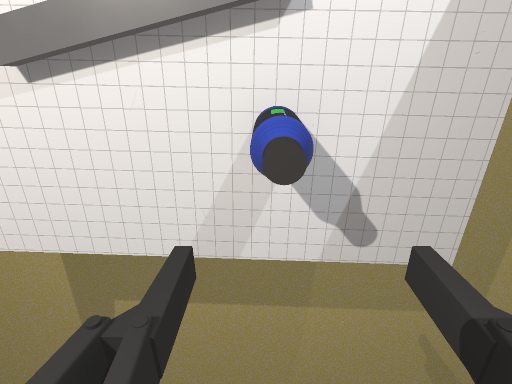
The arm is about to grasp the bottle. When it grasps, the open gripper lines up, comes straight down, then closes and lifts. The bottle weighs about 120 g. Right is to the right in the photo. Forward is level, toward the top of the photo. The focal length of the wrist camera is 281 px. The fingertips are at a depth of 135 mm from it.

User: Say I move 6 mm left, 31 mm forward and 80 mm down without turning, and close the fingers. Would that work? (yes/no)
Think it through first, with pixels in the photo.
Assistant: Open fingertips: (208, 155) and (354, 154)
Their height above the table: 93 mm
Way in: clear.
The fingers overlap it by 23 mm from their tips.
Width at the pads: 31 mm
Once gripped, the pads press on it about 30° from head-on.
Weight: about 120 g
Center of mass: (279, 141), 0 mm horizontally from the middle of where it's gripped
The pads can hold that.
Answer: yes

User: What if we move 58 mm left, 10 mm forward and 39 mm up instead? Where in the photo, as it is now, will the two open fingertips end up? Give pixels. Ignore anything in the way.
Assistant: (0, 303) and (292, 306)

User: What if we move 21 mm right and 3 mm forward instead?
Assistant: (237, 258) and (455, 259)
